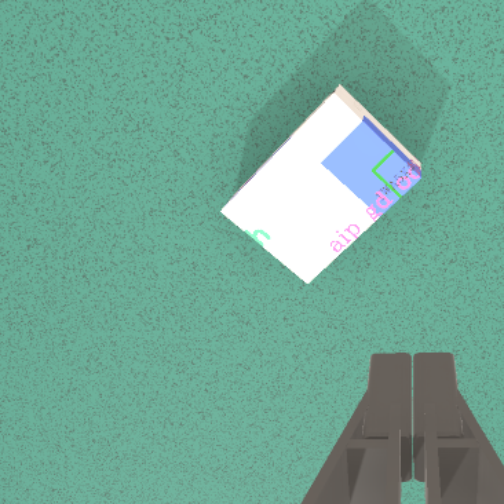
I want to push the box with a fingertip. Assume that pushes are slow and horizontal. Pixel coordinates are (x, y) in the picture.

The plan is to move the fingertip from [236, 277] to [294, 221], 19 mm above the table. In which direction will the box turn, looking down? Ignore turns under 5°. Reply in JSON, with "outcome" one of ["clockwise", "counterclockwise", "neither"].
{"outcome": "neither"}
